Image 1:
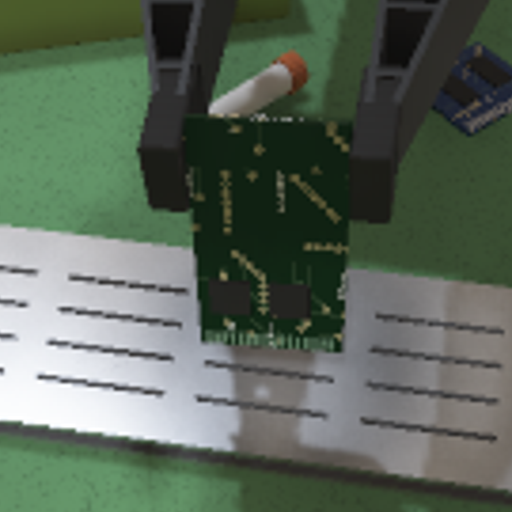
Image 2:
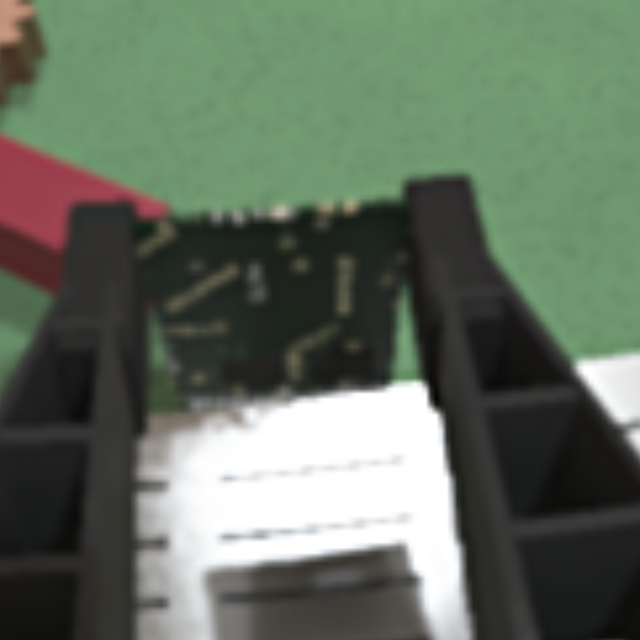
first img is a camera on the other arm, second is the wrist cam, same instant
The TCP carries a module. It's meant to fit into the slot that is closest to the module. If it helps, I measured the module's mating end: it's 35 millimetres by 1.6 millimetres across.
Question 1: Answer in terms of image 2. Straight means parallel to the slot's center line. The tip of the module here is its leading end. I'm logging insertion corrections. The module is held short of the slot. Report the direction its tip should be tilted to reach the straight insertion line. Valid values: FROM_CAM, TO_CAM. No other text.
TO_CAM

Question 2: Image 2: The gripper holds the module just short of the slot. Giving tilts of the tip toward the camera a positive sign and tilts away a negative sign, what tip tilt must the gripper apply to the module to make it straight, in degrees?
+10°

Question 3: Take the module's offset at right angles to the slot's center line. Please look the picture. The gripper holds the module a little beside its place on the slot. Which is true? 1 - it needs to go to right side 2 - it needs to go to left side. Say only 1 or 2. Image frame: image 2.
1

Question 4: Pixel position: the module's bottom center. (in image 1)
(272, 346)

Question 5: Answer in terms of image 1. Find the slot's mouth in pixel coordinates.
(261, 406)

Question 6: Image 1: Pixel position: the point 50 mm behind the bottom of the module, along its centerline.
(267, 156)

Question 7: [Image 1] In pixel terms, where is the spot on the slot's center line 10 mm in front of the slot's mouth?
(262, 382)

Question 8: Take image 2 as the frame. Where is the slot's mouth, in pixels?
(312, 470)

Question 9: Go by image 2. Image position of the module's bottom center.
(285, 399)

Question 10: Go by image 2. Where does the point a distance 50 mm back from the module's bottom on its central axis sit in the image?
(273, 246)

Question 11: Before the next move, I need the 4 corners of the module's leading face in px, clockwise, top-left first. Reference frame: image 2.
(179, 402), (390, 386), (391, 395), (179, 411)

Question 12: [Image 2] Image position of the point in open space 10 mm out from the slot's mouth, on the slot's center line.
(307, 441)

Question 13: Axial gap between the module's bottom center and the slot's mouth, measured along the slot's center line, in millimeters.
24 mm

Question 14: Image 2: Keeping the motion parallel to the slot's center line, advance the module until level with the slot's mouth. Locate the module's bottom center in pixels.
(300, 471)

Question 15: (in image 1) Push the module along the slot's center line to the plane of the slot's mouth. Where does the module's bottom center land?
(269, 407)
